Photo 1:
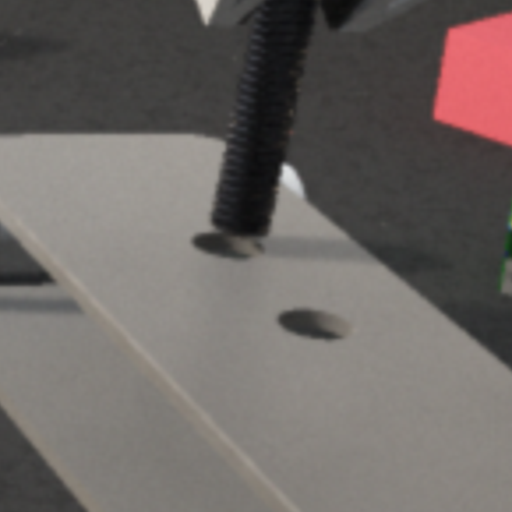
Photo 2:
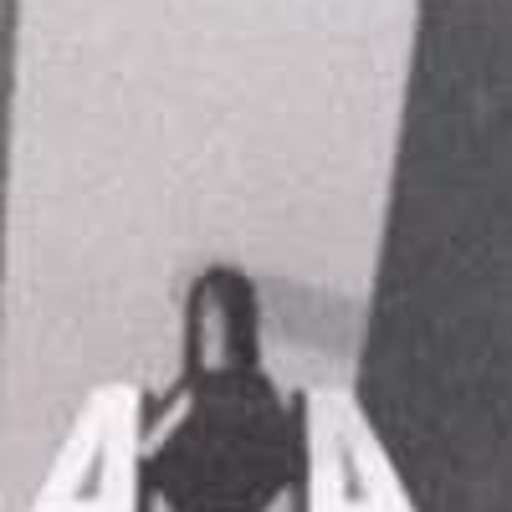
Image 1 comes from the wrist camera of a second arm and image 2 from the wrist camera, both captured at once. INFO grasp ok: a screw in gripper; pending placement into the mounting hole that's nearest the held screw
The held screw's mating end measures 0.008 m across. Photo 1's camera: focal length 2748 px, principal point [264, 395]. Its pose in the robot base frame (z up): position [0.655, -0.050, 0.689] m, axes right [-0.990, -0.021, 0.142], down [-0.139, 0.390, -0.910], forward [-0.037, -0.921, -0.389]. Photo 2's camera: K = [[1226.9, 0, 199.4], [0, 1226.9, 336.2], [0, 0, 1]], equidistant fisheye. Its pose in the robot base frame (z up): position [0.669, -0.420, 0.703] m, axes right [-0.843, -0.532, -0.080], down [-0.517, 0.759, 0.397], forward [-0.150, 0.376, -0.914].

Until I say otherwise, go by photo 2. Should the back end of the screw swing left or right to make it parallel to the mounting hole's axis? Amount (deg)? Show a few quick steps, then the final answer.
Tip at [221, 295]
30 mm back along its center line: [221, 422]
If it were straight, that would be at [200, 417]
The difference has a component of 21.1 px right
At about 11.05 px/mm, that's 21.1 / 11.05 = 1.9 mm
Its back end leans asin(1.9 / 30) = 4° that way, so its tip points left
Answer: Left, 4°

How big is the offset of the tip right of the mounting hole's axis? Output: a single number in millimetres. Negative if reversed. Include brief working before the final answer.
Tip at [221, 295], mounting hole at [211, 288]
Gap along the axis ≈ 2.2 mm
Pushed straight in, it lands at [223, 288]
Its miss has a component of 11.2 px right
Scale that way ≈ 8.74 px/mm
Offset = 11.2 / 8.74 = 1.3 mm
Answer: 1.3
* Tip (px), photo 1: [239, 227]
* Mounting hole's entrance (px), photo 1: [227, 245]
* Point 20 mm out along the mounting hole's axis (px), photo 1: [250, 92]
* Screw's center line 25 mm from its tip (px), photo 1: [280, 35]
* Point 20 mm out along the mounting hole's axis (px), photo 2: [197, 360]
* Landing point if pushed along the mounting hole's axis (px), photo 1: [236, 244]
